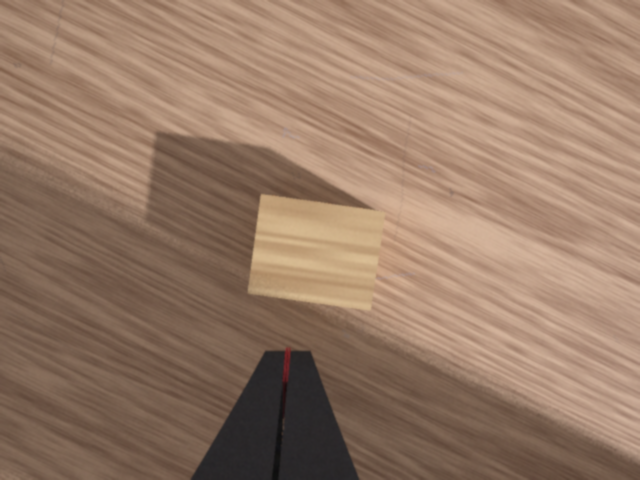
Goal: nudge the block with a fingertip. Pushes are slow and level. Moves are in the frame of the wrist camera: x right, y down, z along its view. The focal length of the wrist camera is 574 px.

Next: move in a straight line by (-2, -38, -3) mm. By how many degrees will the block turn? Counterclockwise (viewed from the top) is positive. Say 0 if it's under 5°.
-25
